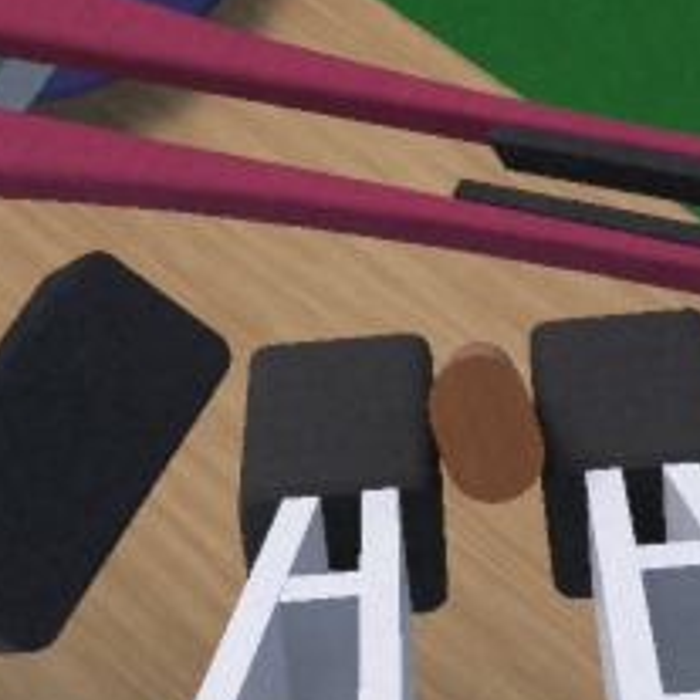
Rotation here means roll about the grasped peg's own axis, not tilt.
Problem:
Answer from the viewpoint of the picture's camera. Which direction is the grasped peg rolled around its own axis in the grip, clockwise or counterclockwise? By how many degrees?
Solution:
12° counterclockwise
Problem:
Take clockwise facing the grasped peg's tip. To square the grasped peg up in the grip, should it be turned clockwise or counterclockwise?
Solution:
Counterclockwise
